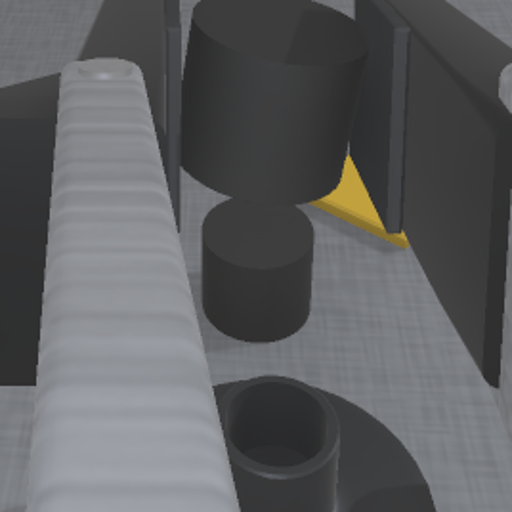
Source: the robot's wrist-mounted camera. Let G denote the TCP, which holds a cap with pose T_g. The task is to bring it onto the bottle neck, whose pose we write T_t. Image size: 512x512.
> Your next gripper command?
Tilt the cap's upper end 8° to the left and 6° toward the viewer, pivoting on its bottom. Move the cap 3.7 mm to the right and 6.7 mm toward the viewer. Then guide it straight on.

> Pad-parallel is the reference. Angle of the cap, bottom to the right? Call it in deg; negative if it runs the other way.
-7

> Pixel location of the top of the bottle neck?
[276, 422]

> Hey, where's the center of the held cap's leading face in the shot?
[256, 158]

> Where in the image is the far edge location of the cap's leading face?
[257, 118]

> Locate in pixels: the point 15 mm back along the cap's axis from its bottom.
[275, 53]

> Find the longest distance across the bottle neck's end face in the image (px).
127 px

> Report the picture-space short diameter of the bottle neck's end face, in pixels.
102 px

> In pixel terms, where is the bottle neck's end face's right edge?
[340, 428]

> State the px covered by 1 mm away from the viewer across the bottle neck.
5.9

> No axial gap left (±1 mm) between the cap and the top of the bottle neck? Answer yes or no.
No

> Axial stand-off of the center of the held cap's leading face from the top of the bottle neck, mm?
39.3 mm

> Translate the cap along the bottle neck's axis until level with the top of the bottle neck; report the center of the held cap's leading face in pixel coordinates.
[251, 382]
